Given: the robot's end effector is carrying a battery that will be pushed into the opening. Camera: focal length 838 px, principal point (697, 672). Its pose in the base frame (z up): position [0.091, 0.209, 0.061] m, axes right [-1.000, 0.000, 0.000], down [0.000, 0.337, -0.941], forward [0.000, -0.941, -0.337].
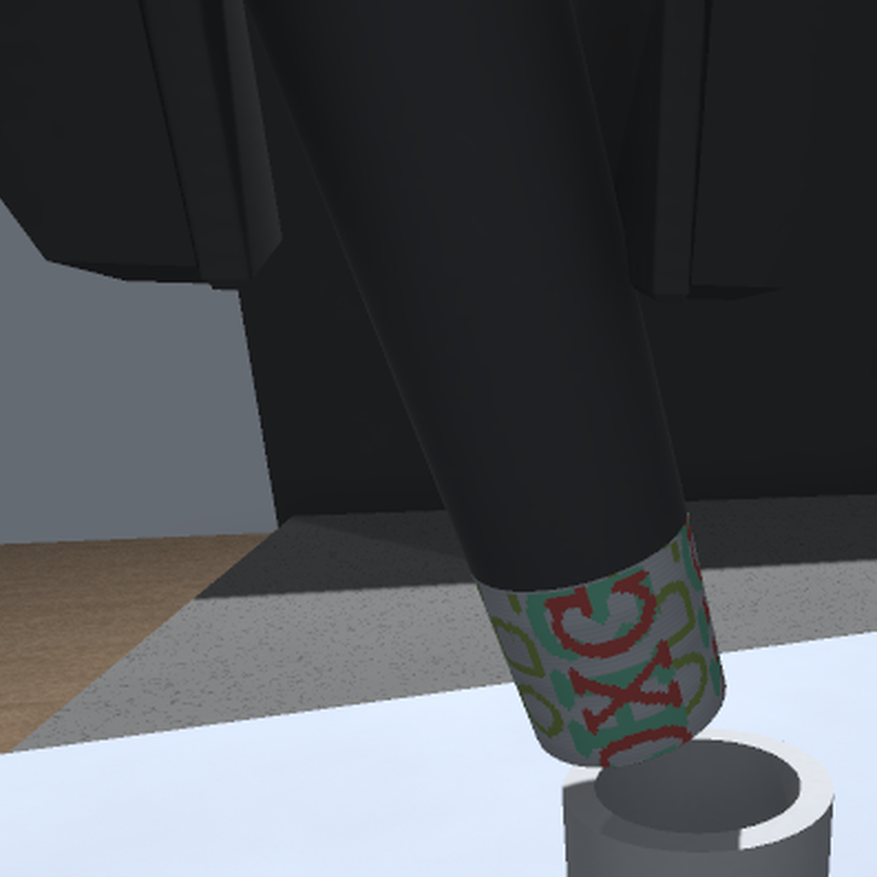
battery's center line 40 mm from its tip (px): (424, 35)
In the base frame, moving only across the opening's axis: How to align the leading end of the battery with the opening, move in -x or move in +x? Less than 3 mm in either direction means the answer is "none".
-x
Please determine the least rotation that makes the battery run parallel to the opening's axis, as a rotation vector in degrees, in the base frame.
[14, -12, 0]
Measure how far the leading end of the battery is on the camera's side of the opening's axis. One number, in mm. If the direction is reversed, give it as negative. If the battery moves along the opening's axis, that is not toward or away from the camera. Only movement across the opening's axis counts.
0.1
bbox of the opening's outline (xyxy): [594, 739, 801, 832]
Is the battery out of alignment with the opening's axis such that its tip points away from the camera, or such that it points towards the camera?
away
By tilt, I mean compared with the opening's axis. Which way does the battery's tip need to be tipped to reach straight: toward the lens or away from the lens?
Toward the lens, by 14°.
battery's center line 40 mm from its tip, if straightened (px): (613, 58)
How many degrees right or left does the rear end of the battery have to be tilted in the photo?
12° right.
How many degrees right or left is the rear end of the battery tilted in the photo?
12° left.
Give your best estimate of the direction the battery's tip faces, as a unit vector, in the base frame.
[-0.20, -0.24, -0.95]
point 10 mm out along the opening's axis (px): (697, 655)
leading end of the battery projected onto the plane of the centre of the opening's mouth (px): (633, 782)
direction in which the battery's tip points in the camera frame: [0.20, 0.81, 0.55]
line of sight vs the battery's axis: 56 degrees
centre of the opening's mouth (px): (697, 780)
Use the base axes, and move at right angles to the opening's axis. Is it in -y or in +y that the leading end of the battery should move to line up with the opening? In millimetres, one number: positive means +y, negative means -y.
-0.3
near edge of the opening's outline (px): (702, 833)
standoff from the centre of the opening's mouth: 6.2 mm
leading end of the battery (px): (631, 706)
